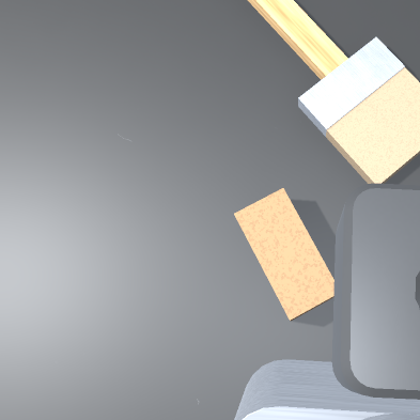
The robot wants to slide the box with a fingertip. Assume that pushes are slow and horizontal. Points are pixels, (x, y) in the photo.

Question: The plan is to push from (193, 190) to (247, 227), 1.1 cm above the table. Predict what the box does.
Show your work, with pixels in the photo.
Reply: In the photo, it goes mostly right.
The center of mass is at (287, 255).
The push's line passes through the center of mass.
Pushing right, through the center of mass, slides it with almost no turn.
Answer: It slides along with almost no turn.
